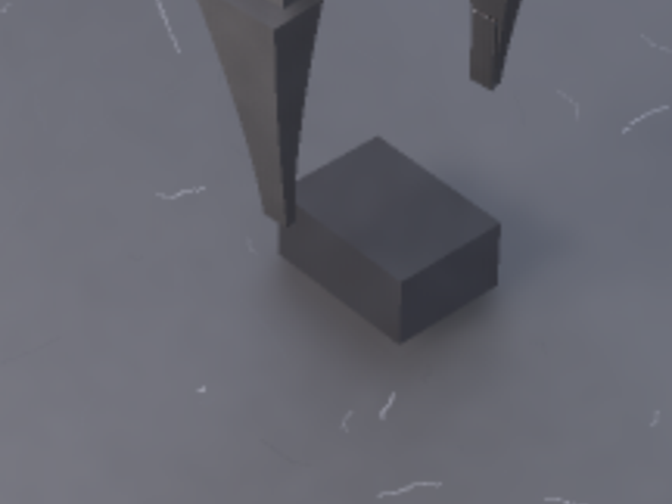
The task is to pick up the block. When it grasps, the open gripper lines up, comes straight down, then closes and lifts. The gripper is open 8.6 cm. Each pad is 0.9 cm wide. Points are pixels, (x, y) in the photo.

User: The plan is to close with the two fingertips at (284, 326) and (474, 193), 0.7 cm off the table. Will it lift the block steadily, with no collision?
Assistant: Yes
